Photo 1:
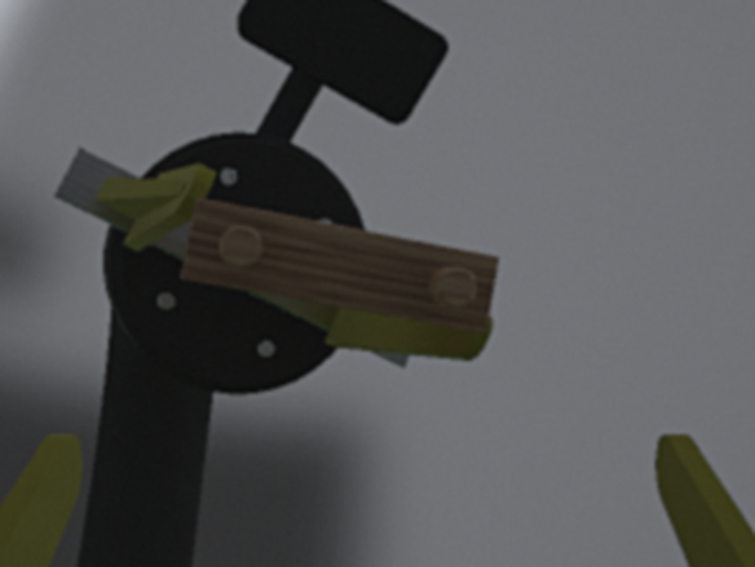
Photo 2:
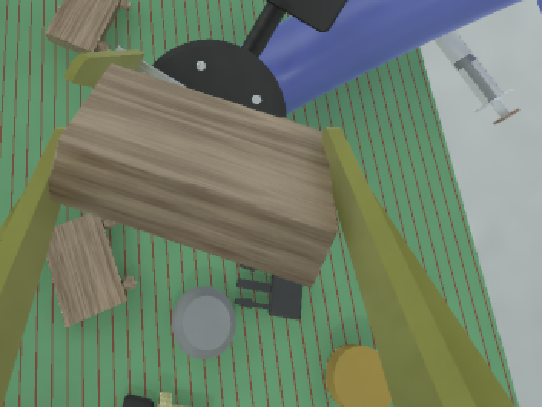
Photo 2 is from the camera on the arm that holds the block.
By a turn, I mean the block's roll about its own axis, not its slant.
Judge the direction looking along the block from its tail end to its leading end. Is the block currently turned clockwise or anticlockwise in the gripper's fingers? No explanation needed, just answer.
clockwise
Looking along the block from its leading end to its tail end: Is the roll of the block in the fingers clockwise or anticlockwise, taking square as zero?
anticlockwise
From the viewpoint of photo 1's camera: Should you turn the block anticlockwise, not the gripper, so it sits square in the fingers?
no
